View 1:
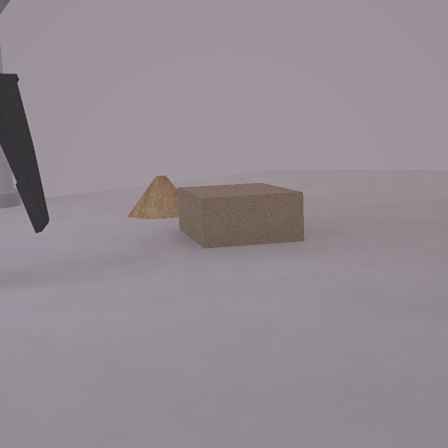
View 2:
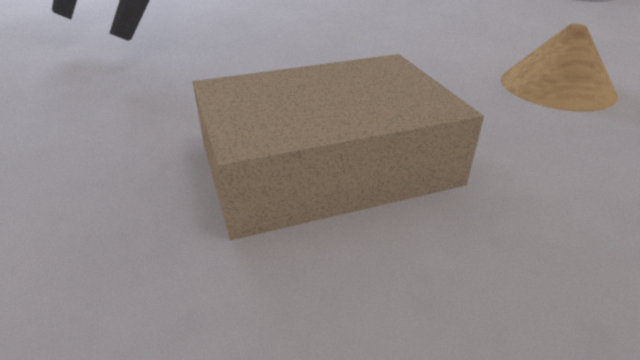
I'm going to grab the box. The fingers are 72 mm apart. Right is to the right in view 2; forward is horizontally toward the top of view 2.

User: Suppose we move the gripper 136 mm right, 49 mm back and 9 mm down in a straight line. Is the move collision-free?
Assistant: Yes
